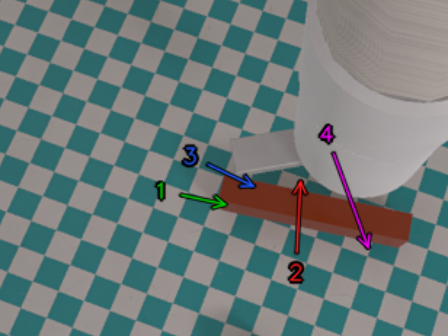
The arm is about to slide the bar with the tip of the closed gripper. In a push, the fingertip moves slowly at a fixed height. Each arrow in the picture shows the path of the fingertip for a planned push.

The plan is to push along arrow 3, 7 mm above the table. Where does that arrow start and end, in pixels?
From (207, 164) to (253, 186)

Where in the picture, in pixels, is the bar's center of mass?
(313, 211)

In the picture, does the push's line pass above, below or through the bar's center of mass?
Through it

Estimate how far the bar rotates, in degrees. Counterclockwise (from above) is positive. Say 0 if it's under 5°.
0
